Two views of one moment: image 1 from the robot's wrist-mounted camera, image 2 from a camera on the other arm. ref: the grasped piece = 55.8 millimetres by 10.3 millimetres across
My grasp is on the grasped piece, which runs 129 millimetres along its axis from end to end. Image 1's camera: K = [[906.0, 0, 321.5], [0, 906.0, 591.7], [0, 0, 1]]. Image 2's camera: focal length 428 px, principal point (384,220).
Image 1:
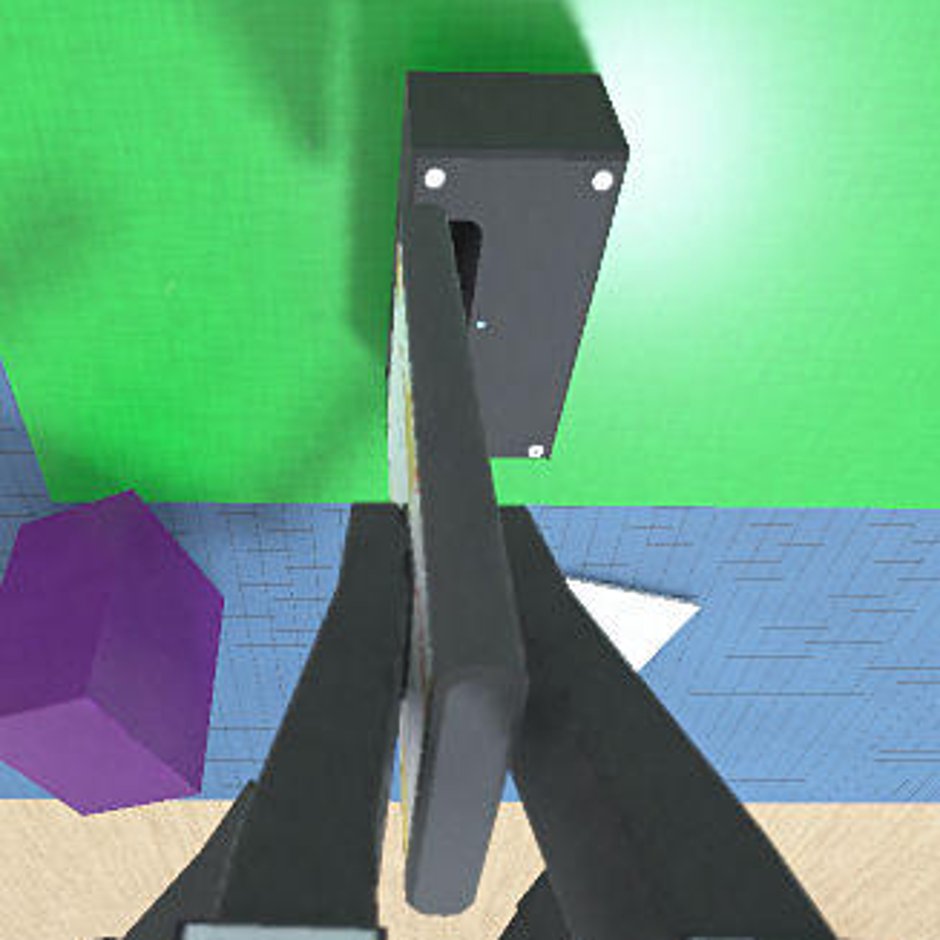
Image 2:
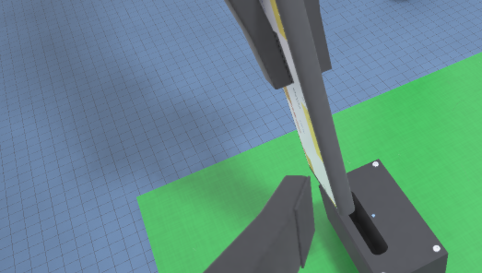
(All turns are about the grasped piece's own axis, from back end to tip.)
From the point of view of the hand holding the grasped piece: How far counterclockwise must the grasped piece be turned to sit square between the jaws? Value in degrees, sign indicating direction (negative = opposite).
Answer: 0
